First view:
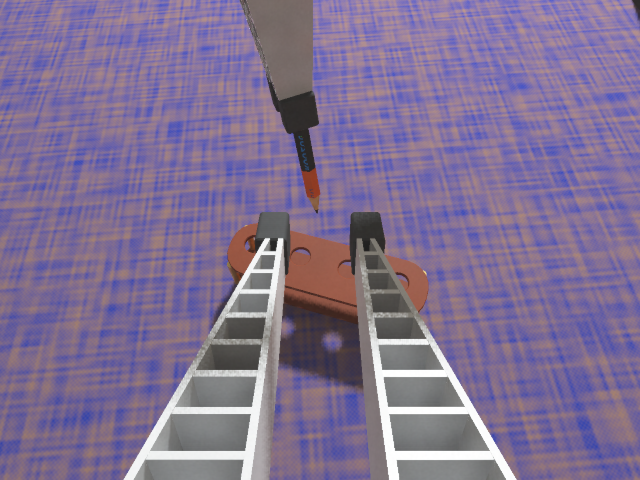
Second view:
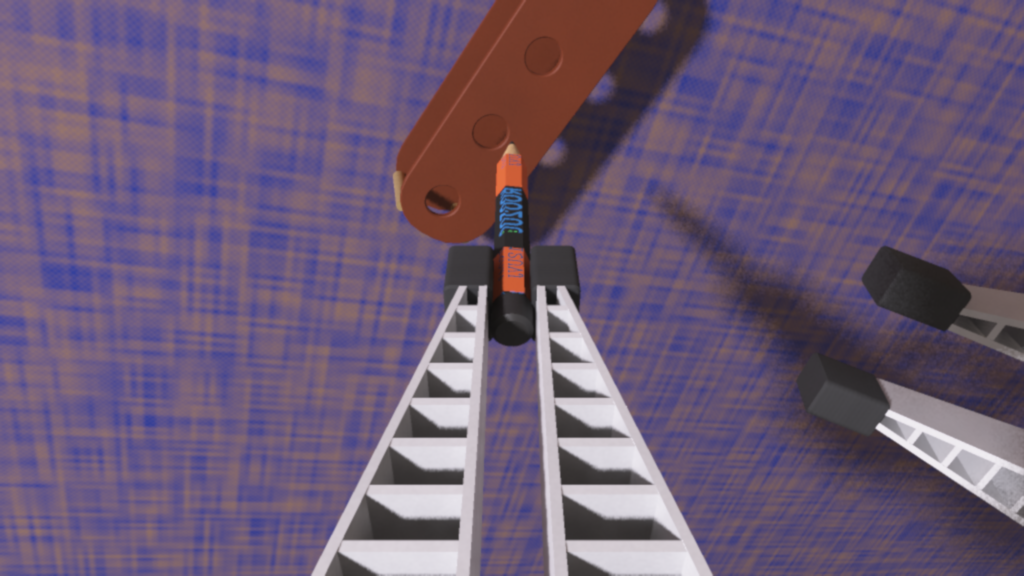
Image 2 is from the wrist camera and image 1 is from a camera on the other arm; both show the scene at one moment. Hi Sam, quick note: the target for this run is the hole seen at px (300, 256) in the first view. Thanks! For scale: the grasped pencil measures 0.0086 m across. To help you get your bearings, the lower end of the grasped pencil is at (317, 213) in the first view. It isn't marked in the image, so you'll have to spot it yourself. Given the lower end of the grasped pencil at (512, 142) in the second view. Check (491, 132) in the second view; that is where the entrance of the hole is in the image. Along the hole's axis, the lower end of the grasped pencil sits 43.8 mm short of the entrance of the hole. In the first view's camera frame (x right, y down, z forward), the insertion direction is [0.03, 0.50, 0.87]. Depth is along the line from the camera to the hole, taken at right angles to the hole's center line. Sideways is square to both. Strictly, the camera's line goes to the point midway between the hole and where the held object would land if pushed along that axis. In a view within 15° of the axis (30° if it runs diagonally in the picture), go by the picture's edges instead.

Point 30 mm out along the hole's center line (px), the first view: (297, 232)
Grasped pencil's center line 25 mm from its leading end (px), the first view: (310, 181)
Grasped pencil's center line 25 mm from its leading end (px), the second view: (512, 180)
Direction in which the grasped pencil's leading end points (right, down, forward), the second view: [0.00, -0.59, 0.81]
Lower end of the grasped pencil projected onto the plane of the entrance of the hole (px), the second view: (488, 97)
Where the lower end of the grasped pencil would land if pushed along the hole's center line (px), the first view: (319, 249)
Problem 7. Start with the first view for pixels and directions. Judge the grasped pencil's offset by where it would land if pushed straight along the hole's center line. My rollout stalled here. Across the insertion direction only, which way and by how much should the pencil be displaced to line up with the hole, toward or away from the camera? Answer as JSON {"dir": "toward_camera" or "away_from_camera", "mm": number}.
{"dir": "toward_camera", "mm": 3.6}
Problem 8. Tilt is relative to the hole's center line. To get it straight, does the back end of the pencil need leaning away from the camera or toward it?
Toward the camera
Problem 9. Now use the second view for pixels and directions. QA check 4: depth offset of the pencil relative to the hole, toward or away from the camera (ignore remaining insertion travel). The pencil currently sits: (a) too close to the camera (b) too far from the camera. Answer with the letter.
a
